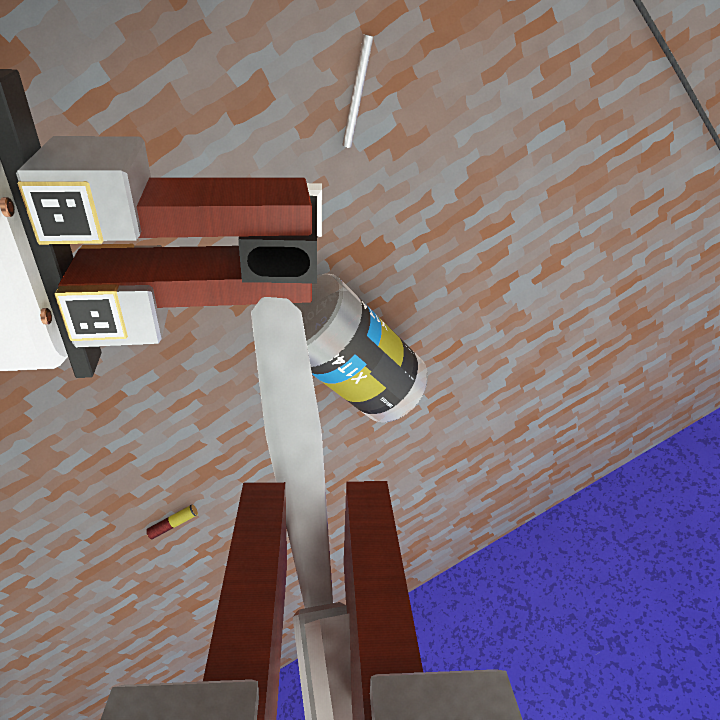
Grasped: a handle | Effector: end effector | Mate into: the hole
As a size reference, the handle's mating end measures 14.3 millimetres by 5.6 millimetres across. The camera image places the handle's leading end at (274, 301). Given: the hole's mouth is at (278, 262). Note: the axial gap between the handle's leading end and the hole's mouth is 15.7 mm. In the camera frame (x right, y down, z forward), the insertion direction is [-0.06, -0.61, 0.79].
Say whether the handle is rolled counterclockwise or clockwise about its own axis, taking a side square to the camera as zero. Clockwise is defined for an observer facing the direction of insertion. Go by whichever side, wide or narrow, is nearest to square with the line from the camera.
clockwise
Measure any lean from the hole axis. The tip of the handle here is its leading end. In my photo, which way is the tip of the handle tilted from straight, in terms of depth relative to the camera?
Toward the camera
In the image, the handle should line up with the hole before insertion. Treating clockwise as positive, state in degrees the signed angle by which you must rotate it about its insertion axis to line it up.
-17.8°
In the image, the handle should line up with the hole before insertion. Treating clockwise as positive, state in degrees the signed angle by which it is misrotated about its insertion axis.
+17.8°
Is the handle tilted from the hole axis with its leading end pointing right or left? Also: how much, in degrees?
12.6° left
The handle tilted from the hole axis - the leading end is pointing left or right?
left
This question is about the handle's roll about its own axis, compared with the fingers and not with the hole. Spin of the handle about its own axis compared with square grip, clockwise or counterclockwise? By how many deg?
19.8° clockwise
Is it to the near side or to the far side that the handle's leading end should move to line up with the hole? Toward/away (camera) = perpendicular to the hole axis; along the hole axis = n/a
near side
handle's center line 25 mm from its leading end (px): (286, 380)
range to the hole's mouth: 16.6 cm
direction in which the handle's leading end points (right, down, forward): [-0.19, -0.87, 0.45]
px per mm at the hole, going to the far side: 3.0
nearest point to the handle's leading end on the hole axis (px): (275, 288)
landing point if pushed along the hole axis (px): (278, 274)
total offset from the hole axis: 4.1 mm
